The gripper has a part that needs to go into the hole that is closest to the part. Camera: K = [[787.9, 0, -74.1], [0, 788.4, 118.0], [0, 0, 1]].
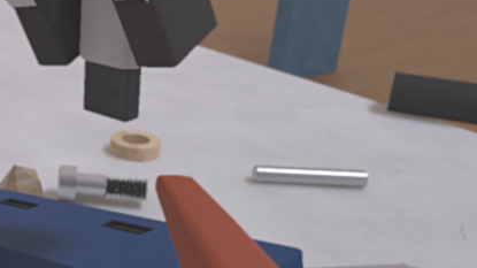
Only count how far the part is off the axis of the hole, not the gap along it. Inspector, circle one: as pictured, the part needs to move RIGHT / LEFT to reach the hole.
Right
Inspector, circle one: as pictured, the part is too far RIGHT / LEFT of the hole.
Left
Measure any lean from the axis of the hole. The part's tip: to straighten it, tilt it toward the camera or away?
Toward, by 7°.
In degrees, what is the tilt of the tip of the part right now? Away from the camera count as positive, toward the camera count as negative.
+7°
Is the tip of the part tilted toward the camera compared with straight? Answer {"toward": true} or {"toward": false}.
{"toward": false}
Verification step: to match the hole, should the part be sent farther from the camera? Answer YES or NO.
YES
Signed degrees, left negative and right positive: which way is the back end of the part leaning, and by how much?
+8°
